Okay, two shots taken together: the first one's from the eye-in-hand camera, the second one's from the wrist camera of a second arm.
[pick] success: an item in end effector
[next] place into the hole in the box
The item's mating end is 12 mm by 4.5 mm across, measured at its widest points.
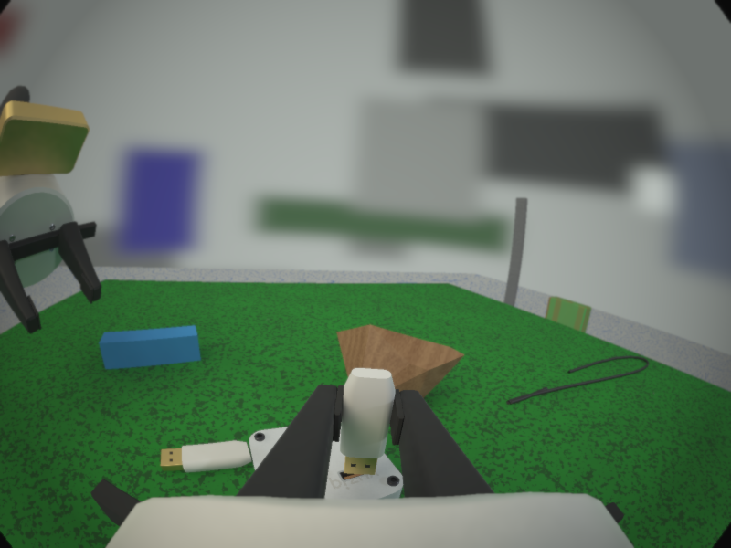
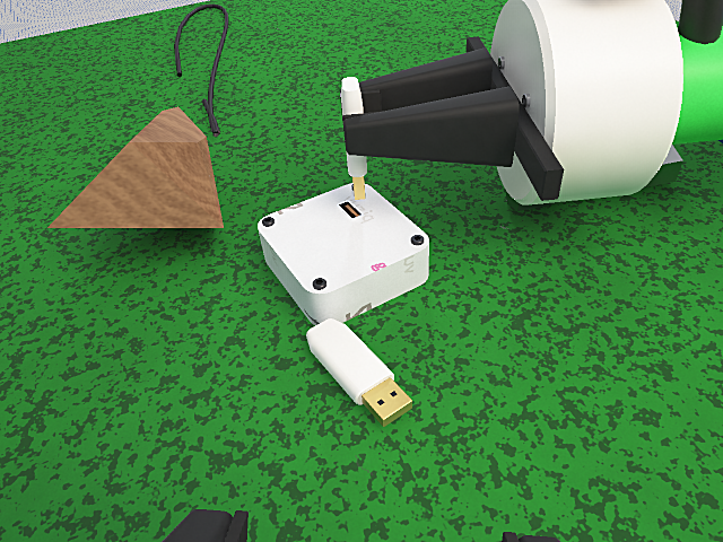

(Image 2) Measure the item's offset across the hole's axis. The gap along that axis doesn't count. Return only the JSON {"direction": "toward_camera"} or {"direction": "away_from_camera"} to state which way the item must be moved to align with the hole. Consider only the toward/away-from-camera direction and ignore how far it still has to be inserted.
{"direction": "toward_camera"}

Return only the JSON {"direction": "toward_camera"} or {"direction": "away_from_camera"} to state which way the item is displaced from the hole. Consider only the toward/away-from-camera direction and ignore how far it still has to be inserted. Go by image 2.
{"direction": "away_from_camera"}

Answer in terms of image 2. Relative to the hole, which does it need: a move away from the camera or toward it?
toward

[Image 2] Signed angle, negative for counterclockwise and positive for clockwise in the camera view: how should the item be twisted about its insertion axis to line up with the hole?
-26.7°

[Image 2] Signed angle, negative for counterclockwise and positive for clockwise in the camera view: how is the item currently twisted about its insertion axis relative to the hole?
26.7°

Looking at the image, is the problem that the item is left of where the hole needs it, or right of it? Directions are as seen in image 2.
It's right of it.
